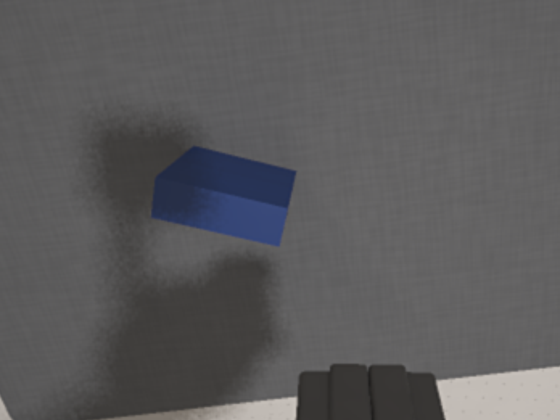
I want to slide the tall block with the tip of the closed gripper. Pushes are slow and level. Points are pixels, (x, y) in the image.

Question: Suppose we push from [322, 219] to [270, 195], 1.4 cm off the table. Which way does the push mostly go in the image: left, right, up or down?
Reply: left

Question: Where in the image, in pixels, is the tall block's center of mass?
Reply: [232, 191]

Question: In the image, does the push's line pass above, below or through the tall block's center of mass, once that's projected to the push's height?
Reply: Through it

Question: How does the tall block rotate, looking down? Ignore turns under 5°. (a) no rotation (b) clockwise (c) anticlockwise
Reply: a
